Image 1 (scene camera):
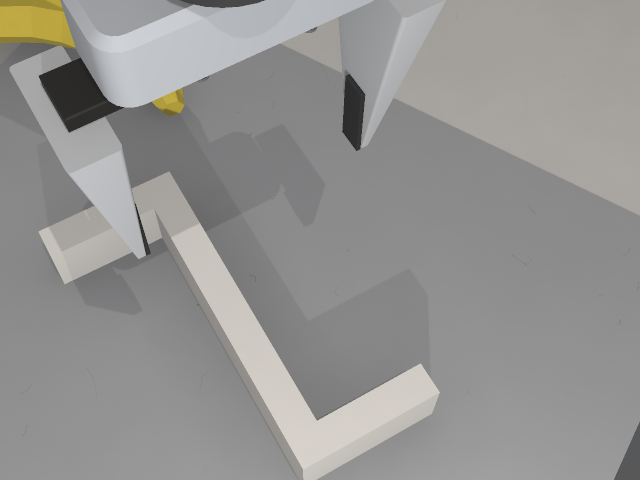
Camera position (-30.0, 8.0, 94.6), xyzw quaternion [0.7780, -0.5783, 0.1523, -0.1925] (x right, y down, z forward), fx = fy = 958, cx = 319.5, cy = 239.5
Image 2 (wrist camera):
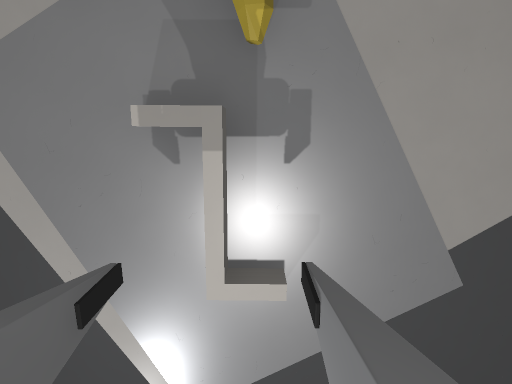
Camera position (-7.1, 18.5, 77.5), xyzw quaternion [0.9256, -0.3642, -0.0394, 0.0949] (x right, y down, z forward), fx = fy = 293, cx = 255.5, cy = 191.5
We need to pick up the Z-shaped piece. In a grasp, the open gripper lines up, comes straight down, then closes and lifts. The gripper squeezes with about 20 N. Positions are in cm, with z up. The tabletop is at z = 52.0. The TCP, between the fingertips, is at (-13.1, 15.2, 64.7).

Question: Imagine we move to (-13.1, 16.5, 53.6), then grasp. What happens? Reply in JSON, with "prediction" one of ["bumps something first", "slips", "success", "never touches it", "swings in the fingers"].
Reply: {"prediction": "success"}
